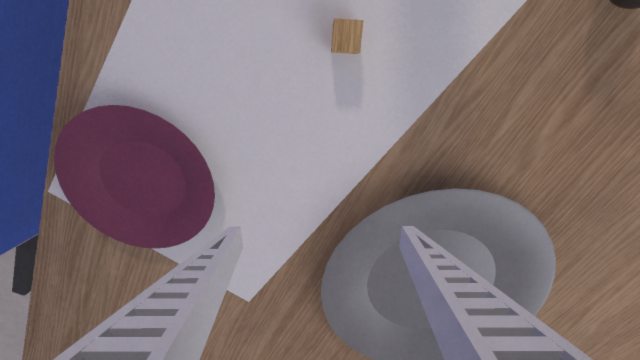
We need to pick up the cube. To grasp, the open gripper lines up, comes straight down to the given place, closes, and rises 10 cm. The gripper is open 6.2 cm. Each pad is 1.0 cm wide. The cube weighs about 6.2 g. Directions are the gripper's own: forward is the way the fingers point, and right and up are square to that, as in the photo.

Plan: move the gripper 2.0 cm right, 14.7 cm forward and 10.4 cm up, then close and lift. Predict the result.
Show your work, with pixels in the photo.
Open fingertips: (305, 6) and (388, 5)
Their height above the table: 1.4 cm
Way in: clear.
Between the pads: nothing. They close 0.4 cm to the side of it.
Answer: The fingers miss it, and close on air.
